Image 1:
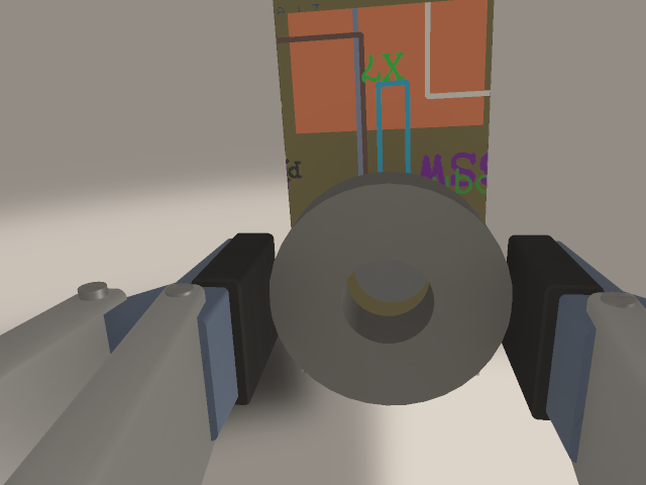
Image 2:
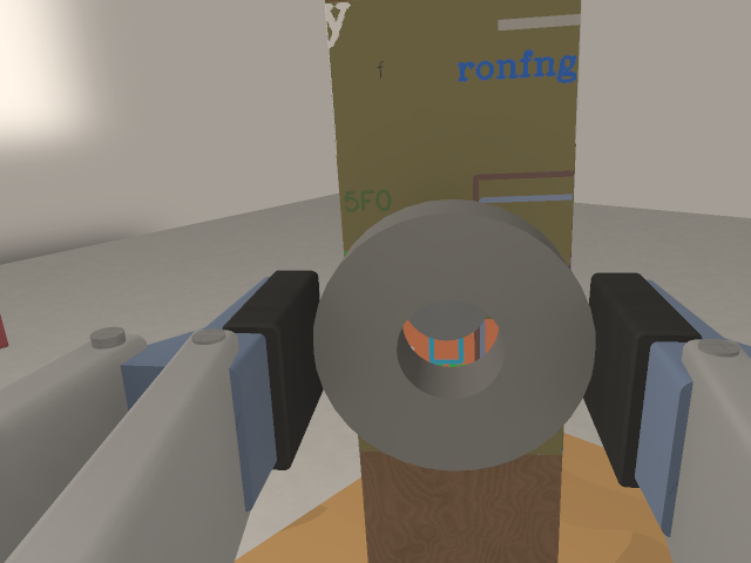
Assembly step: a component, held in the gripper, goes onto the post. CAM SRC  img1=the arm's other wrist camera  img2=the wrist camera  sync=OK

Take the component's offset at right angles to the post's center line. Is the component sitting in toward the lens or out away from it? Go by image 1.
in
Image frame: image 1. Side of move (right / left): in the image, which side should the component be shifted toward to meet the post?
Right
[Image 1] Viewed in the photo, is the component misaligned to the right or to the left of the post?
Left
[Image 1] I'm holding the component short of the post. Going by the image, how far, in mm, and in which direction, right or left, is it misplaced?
1.0 mm, left
